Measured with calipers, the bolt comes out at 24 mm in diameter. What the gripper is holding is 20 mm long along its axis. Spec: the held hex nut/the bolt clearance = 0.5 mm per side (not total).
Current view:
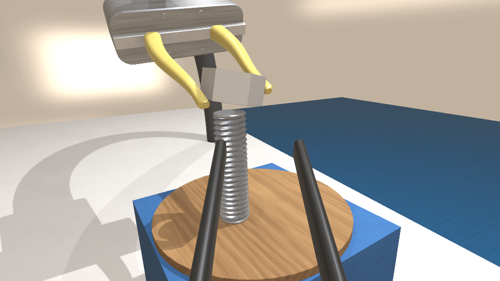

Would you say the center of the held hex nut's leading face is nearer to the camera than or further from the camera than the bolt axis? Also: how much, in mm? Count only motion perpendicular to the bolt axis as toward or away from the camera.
Hard to tell from this view: probably between 1 mm nearer and 15 mm further. A closer look or another angle would help.
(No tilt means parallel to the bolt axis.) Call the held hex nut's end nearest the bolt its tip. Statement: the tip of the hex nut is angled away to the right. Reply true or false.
false
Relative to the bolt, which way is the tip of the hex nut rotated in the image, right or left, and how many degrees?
Left, 10 degrees
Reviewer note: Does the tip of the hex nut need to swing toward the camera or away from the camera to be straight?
The tip needs to swing 5° away from the camera.
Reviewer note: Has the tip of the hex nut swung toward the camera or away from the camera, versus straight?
The tip has swung 5° toward the camera.
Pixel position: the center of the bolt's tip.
(229, 112)
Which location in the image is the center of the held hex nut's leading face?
(230, 101)
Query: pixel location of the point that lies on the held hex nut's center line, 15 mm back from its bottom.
(233, 80)
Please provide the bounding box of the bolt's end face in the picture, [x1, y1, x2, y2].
[213, 109, 244, 115]
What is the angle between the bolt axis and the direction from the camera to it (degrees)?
79°
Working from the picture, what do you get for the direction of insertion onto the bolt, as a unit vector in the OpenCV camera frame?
[0.03, 0.96, 0.29]
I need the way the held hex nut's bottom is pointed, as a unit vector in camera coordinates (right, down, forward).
[-0.14, 0.97, 0.20]
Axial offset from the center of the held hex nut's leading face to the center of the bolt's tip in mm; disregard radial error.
7 mm
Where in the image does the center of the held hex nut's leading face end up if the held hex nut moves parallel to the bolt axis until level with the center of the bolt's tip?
(231, 111)
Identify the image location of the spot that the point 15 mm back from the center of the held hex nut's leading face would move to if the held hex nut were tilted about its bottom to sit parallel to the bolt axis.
(229, 79)
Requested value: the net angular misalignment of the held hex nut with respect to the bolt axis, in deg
11°
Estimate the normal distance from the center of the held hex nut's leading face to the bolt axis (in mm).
2 mm
